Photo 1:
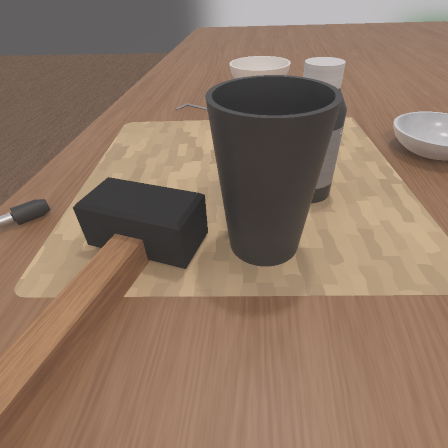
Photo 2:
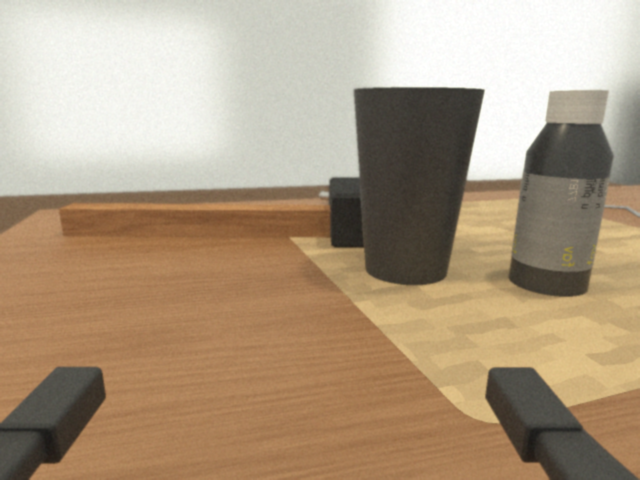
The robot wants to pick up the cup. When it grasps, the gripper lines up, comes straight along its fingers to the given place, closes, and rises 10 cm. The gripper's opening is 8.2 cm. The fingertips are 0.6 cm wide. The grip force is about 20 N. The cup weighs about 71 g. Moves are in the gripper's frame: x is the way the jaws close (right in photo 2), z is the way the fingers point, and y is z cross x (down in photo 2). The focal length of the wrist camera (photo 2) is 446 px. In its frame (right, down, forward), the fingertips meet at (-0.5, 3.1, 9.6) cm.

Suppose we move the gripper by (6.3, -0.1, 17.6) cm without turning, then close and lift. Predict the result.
It's held firmly, and lifts cleanly.
